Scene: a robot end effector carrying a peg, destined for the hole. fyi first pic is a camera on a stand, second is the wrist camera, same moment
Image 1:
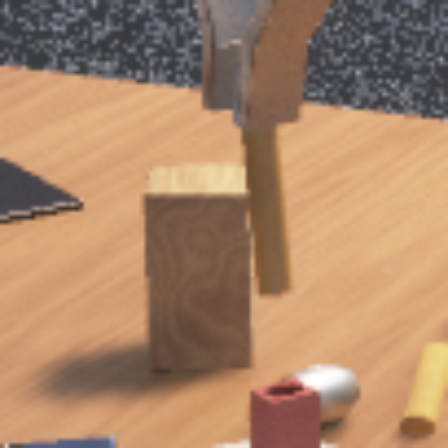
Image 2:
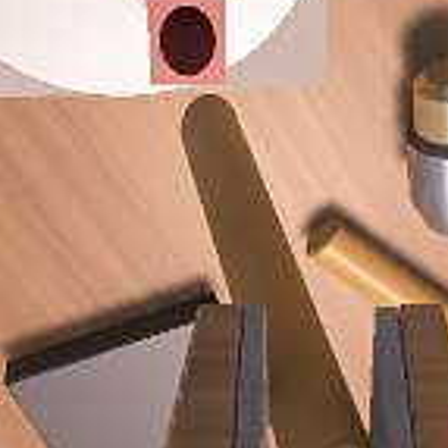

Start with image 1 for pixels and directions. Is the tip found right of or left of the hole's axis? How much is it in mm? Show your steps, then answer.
Tip at x=275, y=293, hole at x=284, y=389
Gap along the axis ≈ 27.8 mm
Pushed straight in, it lands at x=277, y=388
Its miss has a component of 6.9 px left
Scale that way ≈ 3.64 px/mm
Offset = 6.9 / 3.64 = 1.9 mm
=> Left, 1.9 mm
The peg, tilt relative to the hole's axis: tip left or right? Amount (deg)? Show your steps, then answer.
Tip at x=275, y=293
30 mm back along its center line: x=265, y=185
If it were straight, that would be at x=273, y=187
The difference has a component of 8.3 px left
At about 3.73 px/mm, that's 8.3 / 3.73 = 2.2 mm
Its tail end leans asin(2.2 / 30) = 4° that way, so its tip points right
=> Right, 4 degrees
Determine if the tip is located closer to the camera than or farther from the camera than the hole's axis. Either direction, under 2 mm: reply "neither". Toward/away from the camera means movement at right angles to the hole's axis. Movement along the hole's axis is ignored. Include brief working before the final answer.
Image 1: tip at x=275, y=293, hole at x=284, y=389
Image 2: tip at x=208, y=127, hole at x=187, y=41
Let g be the gap along the axis, d the offset away from image 1's camera, and s the offset to the right in image 1
s ≈ -1.9 mm
In image 1 it looks 26.2 mm out along the axis: 0.93 g + 0.37 d = 26.2
In image 2 it looks 1.9 mm across the axis (right is positive): 0.82 d - 0.57 s = 1.9
Solving: g = 27.8 mm, d = 1.0 mm
=> neither
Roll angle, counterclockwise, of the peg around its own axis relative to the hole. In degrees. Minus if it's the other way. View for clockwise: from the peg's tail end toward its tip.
1
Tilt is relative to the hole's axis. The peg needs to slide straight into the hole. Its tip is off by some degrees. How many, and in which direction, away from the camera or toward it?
6 degrees, toward the camera.
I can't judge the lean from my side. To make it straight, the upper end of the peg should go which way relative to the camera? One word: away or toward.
toward
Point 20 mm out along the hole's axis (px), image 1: x=283, y=321
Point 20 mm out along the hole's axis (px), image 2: x=192, y=105
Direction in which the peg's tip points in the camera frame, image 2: [-0.25, -0.51, 0.82]
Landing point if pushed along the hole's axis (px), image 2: x=199, y=34
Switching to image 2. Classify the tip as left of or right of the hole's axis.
Right
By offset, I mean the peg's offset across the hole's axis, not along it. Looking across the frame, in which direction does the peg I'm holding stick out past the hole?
To the right.
